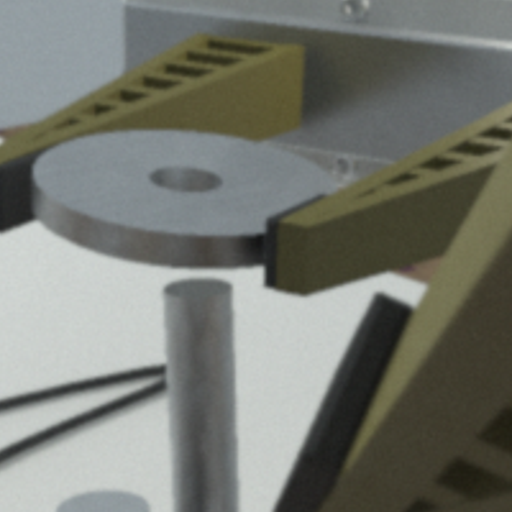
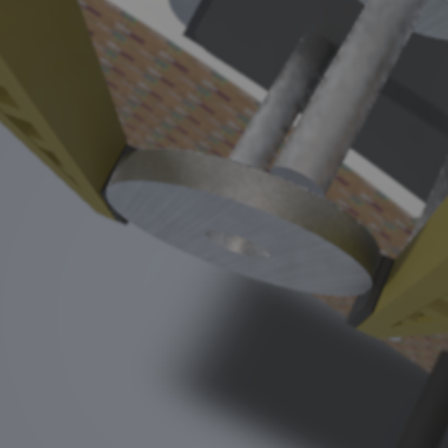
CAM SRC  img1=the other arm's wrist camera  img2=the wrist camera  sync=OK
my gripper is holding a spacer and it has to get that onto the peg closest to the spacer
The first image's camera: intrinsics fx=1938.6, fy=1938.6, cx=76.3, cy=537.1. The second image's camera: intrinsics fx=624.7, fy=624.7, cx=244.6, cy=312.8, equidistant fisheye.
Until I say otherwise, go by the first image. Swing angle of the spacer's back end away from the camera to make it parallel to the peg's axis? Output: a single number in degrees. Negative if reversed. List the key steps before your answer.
Leading end at (182, 213)
10 mm back along its center line: (188, 144)
If it were straight, that would be at (180, 143)
The difference has a component of 1.5 px nearer to the camera
At about 1.62 px/mm, that's 1.5 / 1.62 = 0.9 mm
Its back end leans asin(0.9 / 10) = 5° that way, so its leading end points further from the camera
Answer: 5

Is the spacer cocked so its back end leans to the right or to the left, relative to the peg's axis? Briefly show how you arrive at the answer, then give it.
Leading end at (182, 213)
10 mm back along its center line: (188, 144)
If it were straight, that would be at (180, 143)
The difference has a component of 8.8 px to the right
At about 7.18 px/mm, that's 8.8 / 7.18 = 1.2 mm
Its back end leans asin(1.2 / 10) = 7° that way, so its leading end points to the left
Answer: Right

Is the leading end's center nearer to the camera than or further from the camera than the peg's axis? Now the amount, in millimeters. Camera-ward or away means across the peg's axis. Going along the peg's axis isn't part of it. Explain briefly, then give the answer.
The first image: leading end at (182, 213), peg at (197, 287)
The second image: leading end at (247, 215), peg at (297, 183)
Let g be the gap along the axis, d the offset away from the first image's camera, and s the offset to the right in the first image
s ≈ -1.7 mm
In the first image it looks 10.6 mm out along the axis: 0.96 g + 0.29 d = 10.6
In the second image it looks -4.4 mm across the axis (right is positive): -0.63 d + 0.78 s = -4.4
Solving: g = 9.6 mm, d = 4.9 mm
Answer: 4.9 mm further

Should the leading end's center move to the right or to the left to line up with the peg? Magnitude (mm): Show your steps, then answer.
Leading end at (182, 213), peg at (197, 287)
Gap along the axis ≈ 9.6 mm
Pushed straight on, it lands at (185, 278)
Its miss has a component of 11.8 px to the left
Scale that way ≈ 7.02 px/mm
Offset = 11.8 / 7.02 = 1.7 mm
Answer: 1.7 mm right

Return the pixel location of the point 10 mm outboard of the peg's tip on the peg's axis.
(195, 218)

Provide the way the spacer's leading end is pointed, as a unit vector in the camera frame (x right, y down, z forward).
[-0.06, 0.87, 0.50]

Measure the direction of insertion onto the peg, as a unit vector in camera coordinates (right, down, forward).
[0.06, 0.91, 0.41]

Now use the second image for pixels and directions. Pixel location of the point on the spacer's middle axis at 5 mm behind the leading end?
(236, 244)

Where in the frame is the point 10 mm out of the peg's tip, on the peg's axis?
(269, 235)

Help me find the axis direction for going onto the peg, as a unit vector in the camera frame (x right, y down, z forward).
[0.47, -0.87, 0.13]

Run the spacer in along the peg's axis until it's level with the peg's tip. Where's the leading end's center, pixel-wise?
(276, 165)
